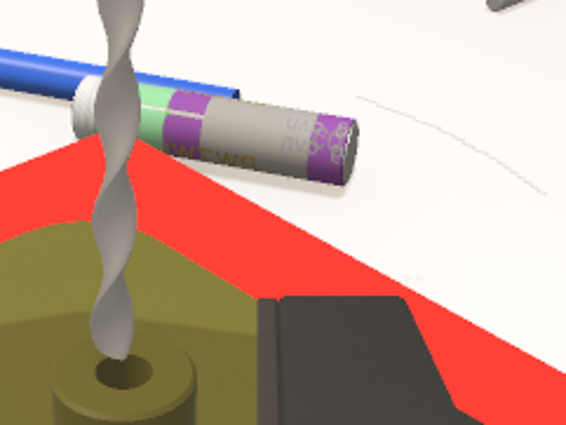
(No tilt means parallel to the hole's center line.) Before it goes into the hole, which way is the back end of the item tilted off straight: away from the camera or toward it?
The back end is tilted 8° away from the camera.

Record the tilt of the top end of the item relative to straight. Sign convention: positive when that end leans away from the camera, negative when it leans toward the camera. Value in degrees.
8°

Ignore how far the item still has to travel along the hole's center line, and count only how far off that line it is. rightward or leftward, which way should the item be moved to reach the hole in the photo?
rightward

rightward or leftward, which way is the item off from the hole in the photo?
leftward

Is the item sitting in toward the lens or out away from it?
out

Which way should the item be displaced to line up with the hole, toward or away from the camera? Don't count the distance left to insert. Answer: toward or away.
toward

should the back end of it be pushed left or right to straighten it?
left

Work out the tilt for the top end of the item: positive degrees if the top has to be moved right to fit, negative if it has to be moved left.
-2°
